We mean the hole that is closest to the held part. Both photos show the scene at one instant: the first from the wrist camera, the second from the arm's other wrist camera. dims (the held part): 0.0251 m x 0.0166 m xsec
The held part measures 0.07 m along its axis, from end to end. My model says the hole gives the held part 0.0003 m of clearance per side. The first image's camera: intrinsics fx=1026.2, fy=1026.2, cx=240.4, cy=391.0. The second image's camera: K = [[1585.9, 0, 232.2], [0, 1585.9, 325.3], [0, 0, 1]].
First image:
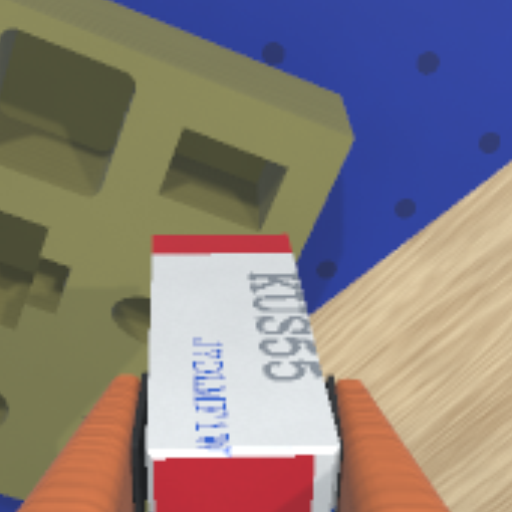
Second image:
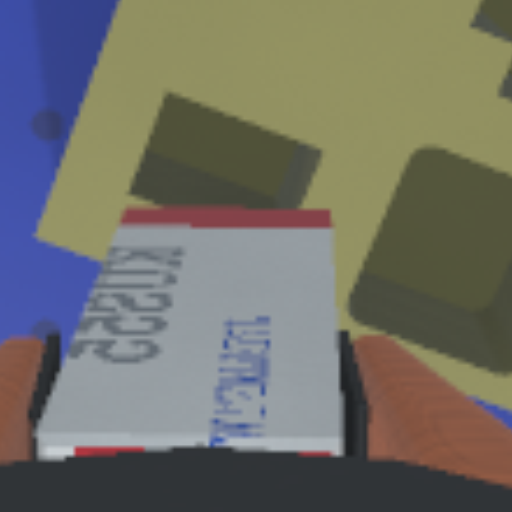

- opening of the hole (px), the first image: (222, 181)
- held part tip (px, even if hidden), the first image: (220, 273)
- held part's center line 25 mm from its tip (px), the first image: (226, 336)
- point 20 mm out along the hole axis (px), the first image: (222, 214)
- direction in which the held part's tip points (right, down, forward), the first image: [-0.06, -0.53, 0.85]
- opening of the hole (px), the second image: (225, 172)
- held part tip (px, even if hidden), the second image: (228, 270)
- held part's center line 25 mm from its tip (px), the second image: (217, 340)
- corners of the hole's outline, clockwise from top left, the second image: (166, 90), (324, 150), (282, 251), (127, 194)
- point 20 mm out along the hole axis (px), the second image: (226, 207)
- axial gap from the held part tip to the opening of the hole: 49.4 mm
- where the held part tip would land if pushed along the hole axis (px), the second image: (226, 173)
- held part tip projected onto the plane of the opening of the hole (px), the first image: (222, 180)
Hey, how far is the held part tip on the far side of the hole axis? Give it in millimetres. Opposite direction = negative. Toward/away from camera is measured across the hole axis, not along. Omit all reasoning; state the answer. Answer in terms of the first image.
-0.1
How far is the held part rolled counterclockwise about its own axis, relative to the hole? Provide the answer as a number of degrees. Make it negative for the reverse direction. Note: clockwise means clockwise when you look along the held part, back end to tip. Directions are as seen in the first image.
21
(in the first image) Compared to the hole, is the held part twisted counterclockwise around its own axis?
yes
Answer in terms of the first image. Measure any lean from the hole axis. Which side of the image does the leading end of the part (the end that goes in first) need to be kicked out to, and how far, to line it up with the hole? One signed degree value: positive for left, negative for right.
-3°
